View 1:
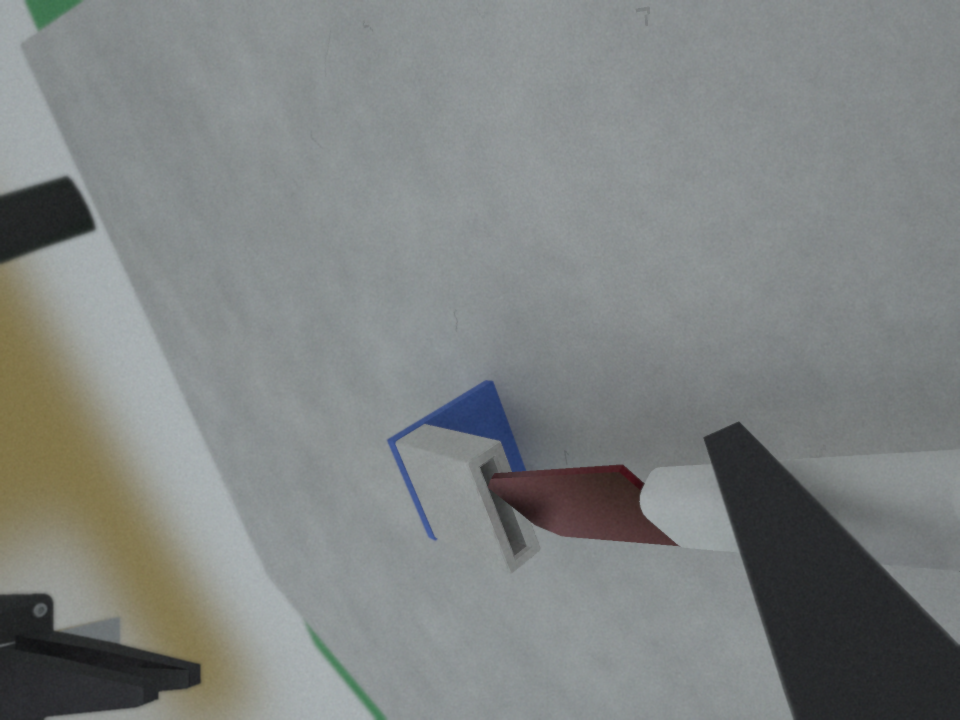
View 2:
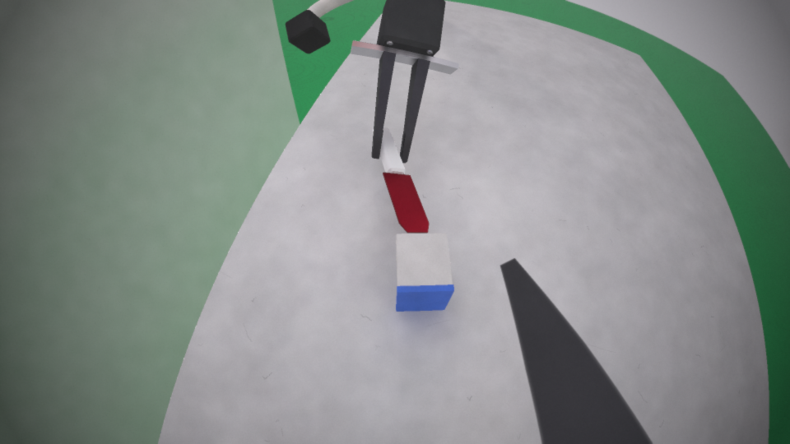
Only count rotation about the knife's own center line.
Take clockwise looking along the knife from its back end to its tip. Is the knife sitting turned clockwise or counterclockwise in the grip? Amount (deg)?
10° counterclockwise
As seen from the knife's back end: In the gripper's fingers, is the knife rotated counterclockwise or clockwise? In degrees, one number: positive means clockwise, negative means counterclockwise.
-10
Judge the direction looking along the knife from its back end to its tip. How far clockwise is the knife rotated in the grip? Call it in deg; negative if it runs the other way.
-10
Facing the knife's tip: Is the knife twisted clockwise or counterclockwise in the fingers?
Clockwise
